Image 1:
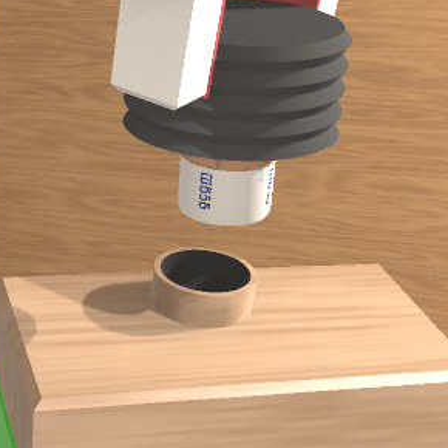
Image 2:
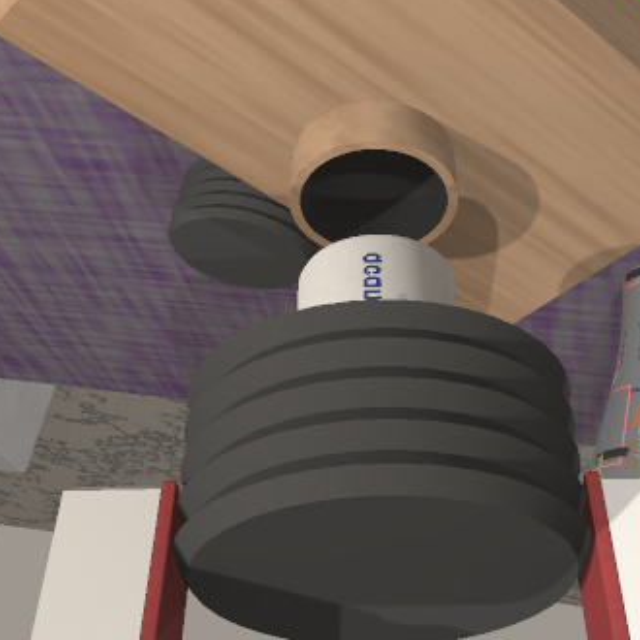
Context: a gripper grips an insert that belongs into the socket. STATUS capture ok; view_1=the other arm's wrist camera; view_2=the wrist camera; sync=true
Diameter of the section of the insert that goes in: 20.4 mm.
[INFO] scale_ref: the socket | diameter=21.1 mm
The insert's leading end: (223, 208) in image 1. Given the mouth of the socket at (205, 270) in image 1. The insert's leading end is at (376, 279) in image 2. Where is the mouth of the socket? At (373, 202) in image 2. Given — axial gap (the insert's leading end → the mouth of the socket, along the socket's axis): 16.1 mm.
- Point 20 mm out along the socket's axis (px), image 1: (217, 188)
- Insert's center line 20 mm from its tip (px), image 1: (231, 117)
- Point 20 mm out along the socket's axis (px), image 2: (376, 314)
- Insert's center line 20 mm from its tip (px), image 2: (379, 417)
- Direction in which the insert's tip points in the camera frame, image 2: [-0.02, -0.75, 0.66]
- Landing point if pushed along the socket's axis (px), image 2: (374, 191)
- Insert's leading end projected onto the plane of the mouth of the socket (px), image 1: (214, 273)
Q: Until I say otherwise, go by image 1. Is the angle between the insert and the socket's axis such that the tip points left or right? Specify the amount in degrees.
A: Right, 4°
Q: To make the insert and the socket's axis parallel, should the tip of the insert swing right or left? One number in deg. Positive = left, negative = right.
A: 4
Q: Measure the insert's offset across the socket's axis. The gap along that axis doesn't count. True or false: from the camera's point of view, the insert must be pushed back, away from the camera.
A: True
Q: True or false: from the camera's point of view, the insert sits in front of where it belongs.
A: True
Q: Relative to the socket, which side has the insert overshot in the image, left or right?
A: Right
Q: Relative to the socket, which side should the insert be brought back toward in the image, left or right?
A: Left
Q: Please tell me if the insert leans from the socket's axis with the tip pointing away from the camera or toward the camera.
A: Toward
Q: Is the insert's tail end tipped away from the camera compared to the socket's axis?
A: Yes
